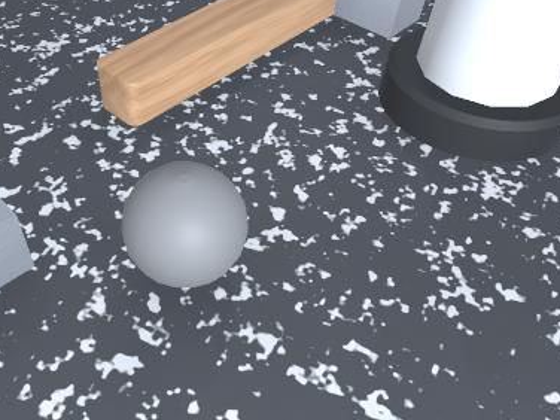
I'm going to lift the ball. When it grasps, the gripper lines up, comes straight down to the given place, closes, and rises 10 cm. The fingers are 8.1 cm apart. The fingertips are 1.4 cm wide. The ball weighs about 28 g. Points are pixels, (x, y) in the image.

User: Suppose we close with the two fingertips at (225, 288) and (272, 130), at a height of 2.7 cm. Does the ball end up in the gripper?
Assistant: No.
